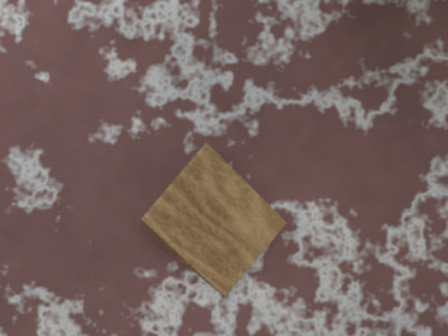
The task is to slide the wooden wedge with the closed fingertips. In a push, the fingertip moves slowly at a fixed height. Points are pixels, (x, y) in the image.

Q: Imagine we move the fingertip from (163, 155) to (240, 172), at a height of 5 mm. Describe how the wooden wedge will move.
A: It slides, and turns clockwise by about 40° (seen from above).
